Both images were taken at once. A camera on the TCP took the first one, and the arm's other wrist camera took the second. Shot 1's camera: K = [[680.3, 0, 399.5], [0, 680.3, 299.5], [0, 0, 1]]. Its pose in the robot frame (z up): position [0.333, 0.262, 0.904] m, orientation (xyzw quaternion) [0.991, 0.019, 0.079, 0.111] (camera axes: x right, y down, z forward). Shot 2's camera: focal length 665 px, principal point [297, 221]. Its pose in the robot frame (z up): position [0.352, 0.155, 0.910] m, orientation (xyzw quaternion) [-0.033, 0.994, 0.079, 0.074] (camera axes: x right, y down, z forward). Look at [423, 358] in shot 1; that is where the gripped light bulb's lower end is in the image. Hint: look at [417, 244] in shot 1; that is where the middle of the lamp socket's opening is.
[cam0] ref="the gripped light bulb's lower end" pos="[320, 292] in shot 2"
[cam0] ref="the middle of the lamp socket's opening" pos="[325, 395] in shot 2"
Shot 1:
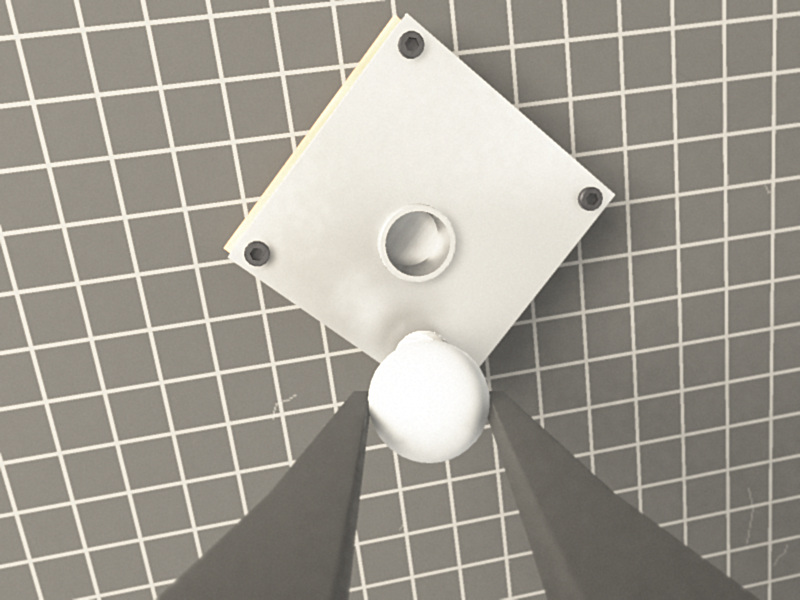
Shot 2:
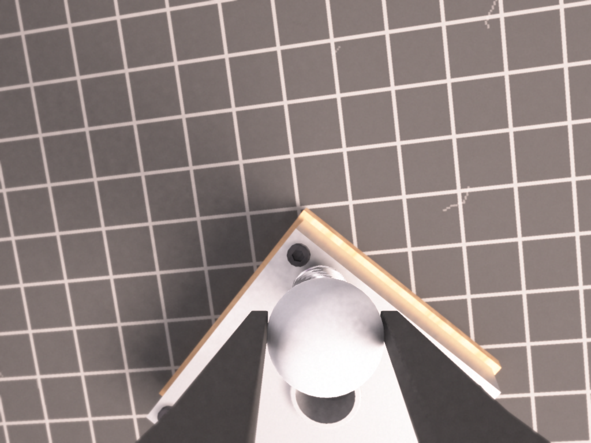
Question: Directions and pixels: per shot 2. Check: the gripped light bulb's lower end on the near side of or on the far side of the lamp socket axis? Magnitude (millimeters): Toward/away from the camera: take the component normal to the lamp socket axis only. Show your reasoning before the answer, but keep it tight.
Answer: Shot 2: leading end at [320, 292], lamp socket at [325, 395]
Shot 1: leading end at [423, 358], lamp socket at [417, 244]
Let g be the gap along the axis, d the offset away from shot 2's camera, and s the offset to the right in shot 2
s ≈ -11.0 mm
In shot 2 it looks -27.0 mm out along the axis: 0.41 g + 0.91 d + 0.06 s = -27.0
In shot 1 it looks 23.8 mm across the axis (down is positive): -0.93 d + 0.37 s = 23.8
Solving: g = 2.3 mm, d = -30.0 mm
So: near side, 30.0 mm

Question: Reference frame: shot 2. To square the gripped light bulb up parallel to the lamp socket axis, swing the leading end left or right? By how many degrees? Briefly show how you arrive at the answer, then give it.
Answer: Leading end at [320, 292]
30 mm back along its center line: [324, 329]
If it were straight, that would be at [305, 324]
The difference has a component of 19.3 px right
At about 4.14 px/mm, that's 19.3 / 4.14 = 4.7 mm
Its rear end leans asin(4.7 / 30) = 9° that way, so its leading end points left
So: right, 9°

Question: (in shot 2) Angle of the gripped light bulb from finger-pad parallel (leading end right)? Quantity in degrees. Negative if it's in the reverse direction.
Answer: 0

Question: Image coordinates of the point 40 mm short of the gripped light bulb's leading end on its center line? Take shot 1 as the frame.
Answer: [429, 408]

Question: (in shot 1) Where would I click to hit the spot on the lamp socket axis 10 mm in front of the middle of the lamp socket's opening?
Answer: [424, 249]

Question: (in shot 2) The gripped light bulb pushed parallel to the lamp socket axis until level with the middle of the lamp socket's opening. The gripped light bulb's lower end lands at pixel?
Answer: [321, 290]

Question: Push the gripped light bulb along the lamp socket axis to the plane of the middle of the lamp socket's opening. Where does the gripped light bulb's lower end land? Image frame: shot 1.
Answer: [422, 356]
